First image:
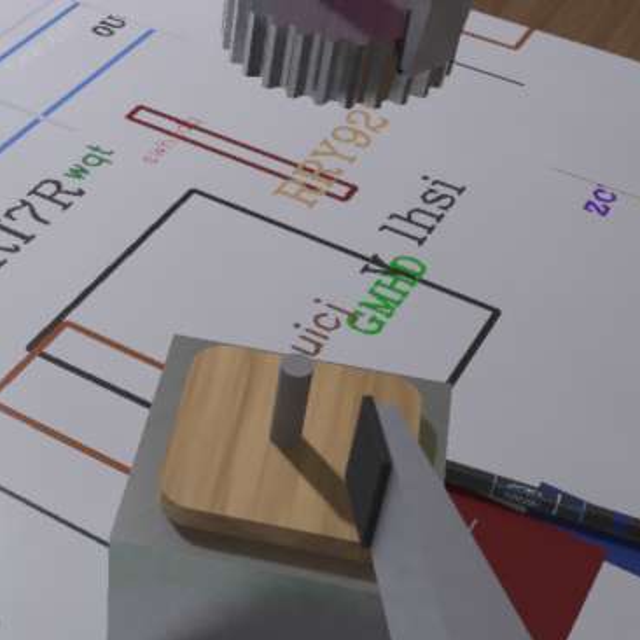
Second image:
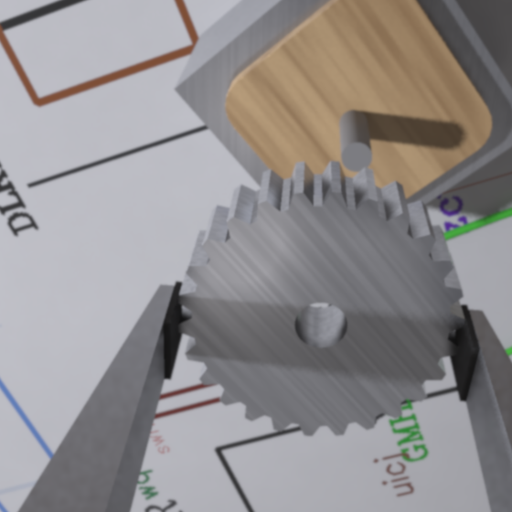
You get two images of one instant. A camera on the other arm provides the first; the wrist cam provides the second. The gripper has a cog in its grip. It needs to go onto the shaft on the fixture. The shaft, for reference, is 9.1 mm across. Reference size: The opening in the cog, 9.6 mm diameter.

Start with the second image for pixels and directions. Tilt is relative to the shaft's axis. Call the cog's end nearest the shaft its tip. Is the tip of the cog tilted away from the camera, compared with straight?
Yes
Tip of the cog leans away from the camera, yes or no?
Yes
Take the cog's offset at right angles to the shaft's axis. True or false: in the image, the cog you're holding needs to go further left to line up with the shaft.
False
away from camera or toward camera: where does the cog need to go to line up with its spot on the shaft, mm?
away from camera, 8.5 mm
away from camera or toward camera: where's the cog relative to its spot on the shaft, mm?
toward camera, 8.5 mm
